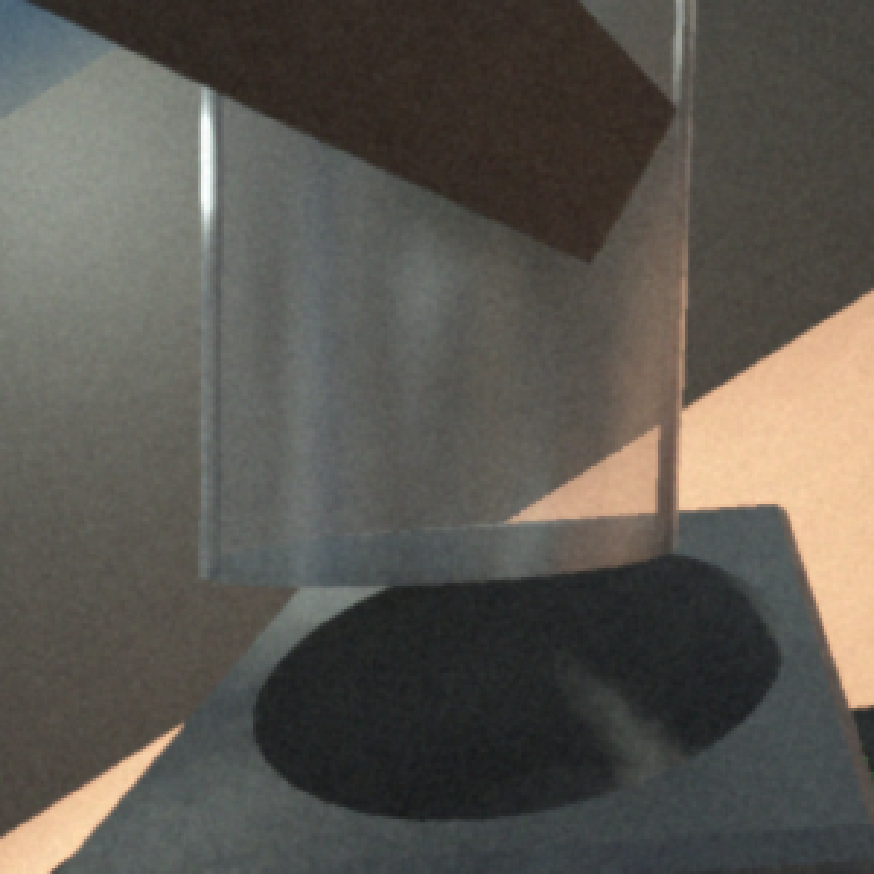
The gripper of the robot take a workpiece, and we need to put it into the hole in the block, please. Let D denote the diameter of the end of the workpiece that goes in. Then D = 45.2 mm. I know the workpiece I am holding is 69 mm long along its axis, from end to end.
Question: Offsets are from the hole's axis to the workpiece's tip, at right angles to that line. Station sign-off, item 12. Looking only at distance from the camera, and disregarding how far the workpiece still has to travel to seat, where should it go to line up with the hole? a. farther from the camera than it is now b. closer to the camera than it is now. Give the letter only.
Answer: b
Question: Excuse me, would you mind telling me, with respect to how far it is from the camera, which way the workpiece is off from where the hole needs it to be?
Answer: Too far from the camera
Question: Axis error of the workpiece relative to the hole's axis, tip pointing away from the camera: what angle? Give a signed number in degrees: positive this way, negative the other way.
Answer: -16
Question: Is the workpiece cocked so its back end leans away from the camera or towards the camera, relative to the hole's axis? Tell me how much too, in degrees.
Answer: 16° away
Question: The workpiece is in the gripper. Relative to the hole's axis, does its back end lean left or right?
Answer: right
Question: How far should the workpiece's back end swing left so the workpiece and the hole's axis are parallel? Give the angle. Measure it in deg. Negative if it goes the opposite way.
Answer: 6
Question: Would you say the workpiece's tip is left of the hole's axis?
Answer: yes
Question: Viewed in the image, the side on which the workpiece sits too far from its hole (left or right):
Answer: Left
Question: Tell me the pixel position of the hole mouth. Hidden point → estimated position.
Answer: (528, 648)
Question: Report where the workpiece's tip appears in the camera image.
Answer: (449, 554)
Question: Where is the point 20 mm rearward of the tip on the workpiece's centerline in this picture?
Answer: (453, 351)
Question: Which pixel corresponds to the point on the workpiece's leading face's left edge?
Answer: (207, 567)
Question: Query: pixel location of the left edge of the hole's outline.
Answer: (258, 696)
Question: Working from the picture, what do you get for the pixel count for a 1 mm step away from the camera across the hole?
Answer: 4.9
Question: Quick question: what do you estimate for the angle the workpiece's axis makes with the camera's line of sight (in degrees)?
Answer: 85
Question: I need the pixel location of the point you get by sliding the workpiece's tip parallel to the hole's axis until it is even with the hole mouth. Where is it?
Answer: (457, 647)
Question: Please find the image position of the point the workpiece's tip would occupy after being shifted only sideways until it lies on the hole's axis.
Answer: (520, 554)
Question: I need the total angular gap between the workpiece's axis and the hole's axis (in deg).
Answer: 17
